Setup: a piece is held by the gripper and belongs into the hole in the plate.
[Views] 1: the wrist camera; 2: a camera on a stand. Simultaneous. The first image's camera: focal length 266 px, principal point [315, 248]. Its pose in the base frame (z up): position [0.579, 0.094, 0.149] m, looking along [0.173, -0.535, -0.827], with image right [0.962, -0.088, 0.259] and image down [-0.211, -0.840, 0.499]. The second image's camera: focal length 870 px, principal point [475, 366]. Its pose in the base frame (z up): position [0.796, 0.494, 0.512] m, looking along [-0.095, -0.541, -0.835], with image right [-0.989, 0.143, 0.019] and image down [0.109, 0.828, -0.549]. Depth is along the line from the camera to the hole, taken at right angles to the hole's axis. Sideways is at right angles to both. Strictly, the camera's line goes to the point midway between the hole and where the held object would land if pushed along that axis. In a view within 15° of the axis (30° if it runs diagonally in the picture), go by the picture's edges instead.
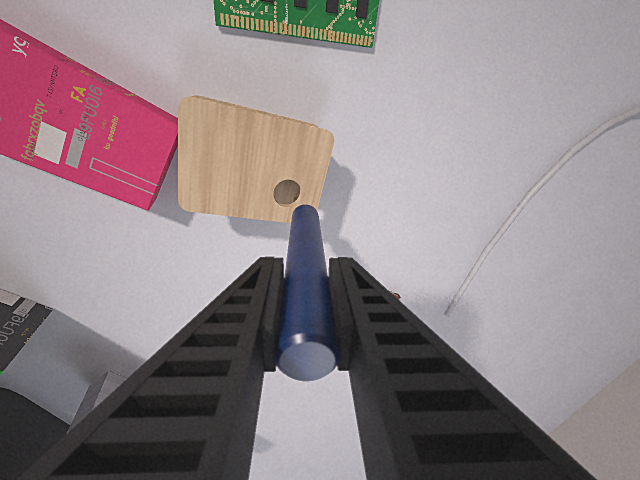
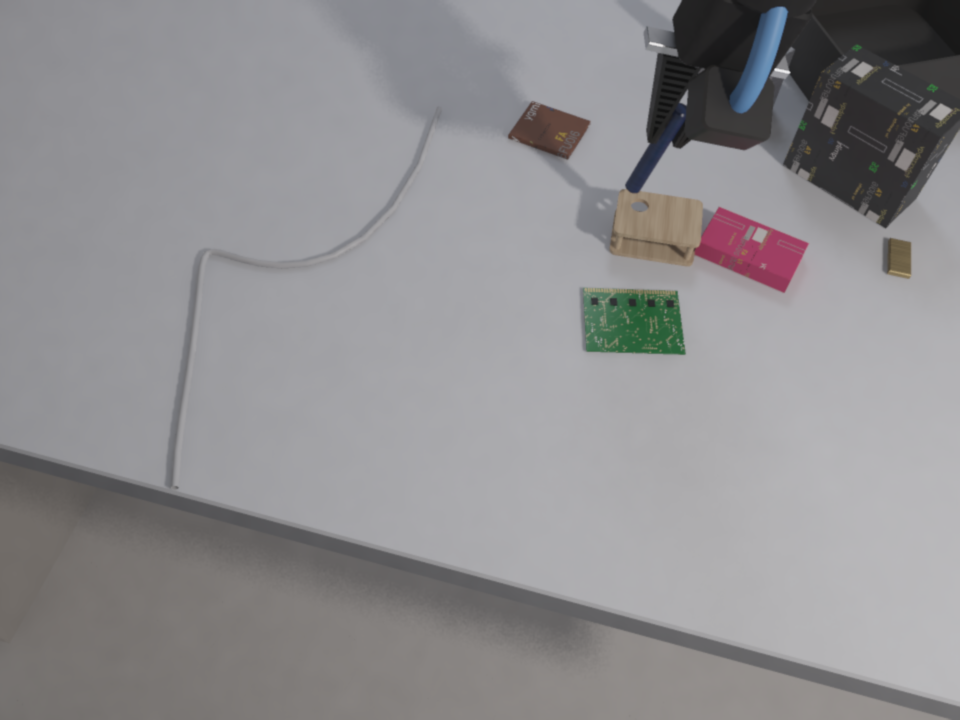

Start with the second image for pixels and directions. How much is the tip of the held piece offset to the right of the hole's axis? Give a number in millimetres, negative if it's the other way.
-8.6
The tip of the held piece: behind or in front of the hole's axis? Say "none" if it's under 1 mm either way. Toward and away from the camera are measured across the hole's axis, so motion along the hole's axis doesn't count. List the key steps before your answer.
The second image: tip at [632, 188], hole at [639, 205]
The first image: tip at [305, 216], hole at [287, 193]
Let g be the gap along the axis, d the offset away from the second image's camera, and s the offset to the right in the second image
s ≈ -8.6 mm
In the second image it looks 11.3 mm out along the axis: 0.71 g + 0.71 d + 0.01 s = 11.3
In the first image it looks 2.3 mm across the axis (right is positive): -0.67 d - 0.74 s = 2.3
Solving: g = 10.0 mm, d = 6.1 mm
Answer: Behind
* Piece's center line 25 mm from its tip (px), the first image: [305, 237]
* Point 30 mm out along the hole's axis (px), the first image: [300, 218]
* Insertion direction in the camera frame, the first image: [-0.26, -0.50, 0.83]
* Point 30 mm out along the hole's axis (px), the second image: [646, 176]
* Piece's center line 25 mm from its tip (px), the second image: [645, 166]
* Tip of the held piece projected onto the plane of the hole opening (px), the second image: [630, 197]
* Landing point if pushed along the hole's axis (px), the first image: [300, 208]
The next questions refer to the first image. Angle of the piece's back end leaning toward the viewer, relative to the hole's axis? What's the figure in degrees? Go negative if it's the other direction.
+10
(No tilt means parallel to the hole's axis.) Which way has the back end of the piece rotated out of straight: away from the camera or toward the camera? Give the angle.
Toward the camera, 10°
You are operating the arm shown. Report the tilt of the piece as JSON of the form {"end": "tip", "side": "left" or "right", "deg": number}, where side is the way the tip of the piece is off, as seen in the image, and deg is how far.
{"end": "tip", "side": "right", "deg": 9}
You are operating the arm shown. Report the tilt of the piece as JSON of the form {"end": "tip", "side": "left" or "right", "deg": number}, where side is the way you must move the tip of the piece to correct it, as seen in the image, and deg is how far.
{"end": "tip", "side": "left", "deg": 9}
